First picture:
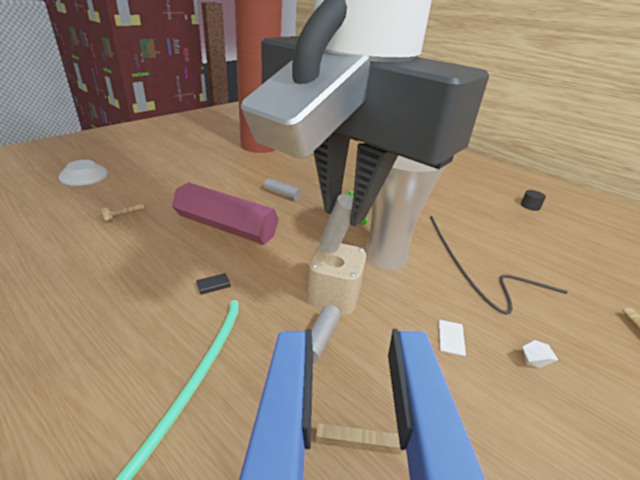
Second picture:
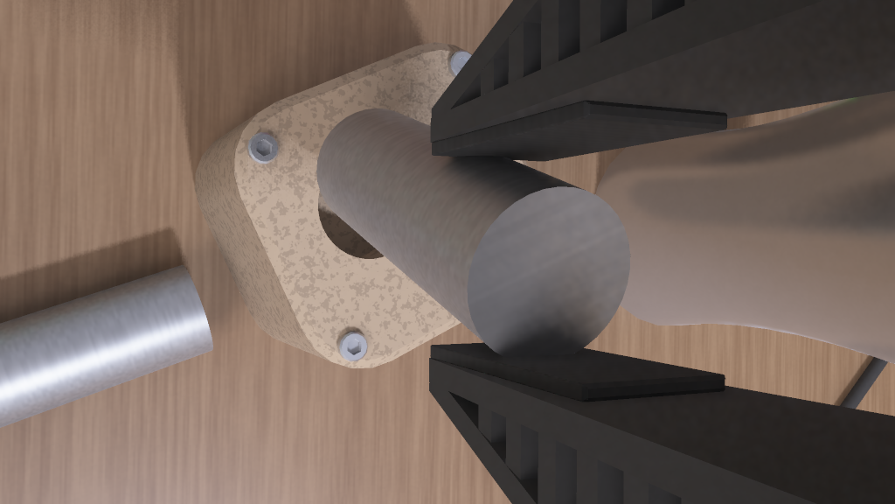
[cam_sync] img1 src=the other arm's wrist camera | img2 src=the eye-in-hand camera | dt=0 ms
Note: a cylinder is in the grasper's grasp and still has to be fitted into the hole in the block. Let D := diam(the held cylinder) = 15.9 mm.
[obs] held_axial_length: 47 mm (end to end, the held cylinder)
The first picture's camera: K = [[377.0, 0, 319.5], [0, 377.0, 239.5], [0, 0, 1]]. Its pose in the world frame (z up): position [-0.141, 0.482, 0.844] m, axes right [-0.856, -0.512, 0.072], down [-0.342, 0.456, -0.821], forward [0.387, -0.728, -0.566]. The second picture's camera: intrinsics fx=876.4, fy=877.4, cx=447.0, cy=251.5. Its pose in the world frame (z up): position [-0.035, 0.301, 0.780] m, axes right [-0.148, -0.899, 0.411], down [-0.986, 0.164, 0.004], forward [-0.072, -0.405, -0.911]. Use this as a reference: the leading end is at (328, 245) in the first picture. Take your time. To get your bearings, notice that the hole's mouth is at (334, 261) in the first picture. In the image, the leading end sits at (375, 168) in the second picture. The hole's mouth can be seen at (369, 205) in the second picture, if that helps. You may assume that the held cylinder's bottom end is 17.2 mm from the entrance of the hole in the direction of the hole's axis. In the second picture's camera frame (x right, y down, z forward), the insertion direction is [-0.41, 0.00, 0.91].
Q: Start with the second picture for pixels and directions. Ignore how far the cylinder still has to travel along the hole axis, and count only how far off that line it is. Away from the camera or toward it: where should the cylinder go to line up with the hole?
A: Away from it
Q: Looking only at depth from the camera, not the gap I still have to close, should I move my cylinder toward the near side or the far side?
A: Toward the far side.
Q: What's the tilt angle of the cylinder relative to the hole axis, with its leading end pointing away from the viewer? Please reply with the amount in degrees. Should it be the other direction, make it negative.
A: 3
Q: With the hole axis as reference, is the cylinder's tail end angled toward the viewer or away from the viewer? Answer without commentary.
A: toward
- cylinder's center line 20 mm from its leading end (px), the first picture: (336, 227)
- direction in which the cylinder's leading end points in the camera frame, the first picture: [-0.28, 0.67, 0.68]
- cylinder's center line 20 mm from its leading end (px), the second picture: (432, 204)
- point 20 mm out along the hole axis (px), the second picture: (419, 199)
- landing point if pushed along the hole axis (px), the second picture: (336, 178)
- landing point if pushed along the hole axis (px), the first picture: (327, 262)
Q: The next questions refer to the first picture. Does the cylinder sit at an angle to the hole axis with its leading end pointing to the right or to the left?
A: left
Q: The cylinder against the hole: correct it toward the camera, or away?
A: away
